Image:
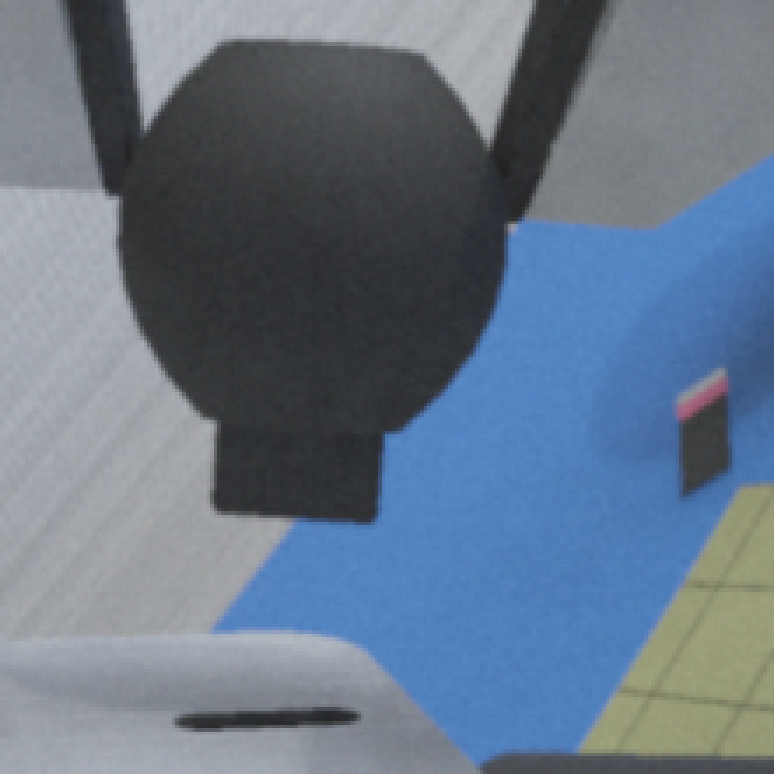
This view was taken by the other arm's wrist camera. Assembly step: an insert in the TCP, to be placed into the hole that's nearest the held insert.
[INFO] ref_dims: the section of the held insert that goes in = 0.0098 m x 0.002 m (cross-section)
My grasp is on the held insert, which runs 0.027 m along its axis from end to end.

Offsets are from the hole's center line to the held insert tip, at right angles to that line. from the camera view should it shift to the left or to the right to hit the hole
to the left
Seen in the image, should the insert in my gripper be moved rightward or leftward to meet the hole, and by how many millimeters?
Leftward, 1 mm
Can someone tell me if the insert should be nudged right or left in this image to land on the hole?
It should be nudged left.
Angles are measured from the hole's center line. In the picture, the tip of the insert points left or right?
left
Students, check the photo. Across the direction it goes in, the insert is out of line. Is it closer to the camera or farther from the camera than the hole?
Farther
